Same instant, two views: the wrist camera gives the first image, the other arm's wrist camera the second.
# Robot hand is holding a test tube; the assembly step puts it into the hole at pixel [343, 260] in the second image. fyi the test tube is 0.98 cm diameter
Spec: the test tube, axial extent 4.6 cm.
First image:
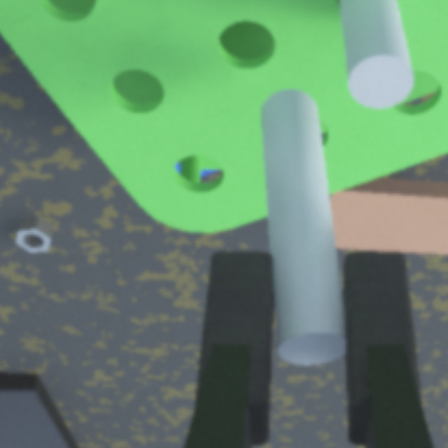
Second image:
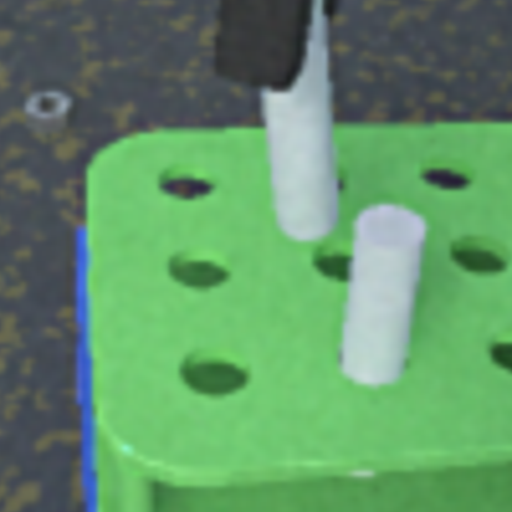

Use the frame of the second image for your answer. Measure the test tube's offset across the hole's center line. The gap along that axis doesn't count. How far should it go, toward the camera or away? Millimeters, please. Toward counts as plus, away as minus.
-6.3 mm

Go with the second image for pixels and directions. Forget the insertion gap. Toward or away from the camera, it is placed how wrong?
Too much toward the camera

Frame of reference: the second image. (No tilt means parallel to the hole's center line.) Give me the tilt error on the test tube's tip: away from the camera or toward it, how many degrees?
Away from the camera, 2.2°

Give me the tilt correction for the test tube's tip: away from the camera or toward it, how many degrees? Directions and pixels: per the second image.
Toward the camera, 2.2°

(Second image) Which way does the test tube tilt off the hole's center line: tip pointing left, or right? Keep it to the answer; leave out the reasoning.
Right

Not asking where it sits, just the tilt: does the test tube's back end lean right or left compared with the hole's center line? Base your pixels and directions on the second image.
Left

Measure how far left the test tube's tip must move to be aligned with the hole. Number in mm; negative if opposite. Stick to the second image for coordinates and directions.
-6.3

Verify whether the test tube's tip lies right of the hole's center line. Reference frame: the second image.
No

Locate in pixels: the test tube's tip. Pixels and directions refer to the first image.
(288, 107)

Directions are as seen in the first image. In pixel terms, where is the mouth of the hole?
(246, 45)

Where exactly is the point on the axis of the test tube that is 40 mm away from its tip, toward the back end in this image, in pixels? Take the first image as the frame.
(309, 309)

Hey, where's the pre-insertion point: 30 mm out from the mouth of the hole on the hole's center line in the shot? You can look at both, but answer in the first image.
(239, 155)

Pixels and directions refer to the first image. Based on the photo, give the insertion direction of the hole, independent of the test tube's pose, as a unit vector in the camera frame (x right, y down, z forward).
[-0.02, -0.65, 0.76]

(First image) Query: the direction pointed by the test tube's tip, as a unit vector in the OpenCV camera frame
[-0.09, -0.74, 0.66]

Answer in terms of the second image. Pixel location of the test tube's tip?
(308, 221)

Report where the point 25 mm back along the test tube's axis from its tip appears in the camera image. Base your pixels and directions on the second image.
(295, 87)

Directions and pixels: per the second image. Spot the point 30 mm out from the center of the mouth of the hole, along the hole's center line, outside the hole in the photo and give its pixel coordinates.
(362, 107)

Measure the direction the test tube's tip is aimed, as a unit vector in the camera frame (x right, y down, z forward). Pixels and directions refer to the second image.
[0.05, 0.80, 0.59]

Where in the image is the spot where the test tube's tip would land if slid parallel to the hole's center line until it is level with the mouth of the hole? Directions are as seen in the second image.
(302, 281)

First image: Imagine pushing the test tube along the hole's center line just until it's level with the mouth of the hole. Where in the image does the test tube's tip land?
(288, 67)

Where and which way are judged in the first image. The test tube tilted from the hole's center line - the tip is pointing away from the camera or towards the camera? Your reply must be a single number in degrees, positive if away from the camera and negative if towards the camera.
-7.8

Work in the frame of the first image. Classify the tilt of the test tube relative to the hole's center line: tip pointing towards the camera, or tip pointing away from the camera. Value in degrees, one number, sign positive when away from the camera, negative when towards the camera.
-7.8

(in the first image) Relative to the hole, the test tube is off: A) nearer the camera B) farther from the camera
B

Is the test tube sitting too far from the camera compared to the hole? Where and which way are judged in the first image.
Yes
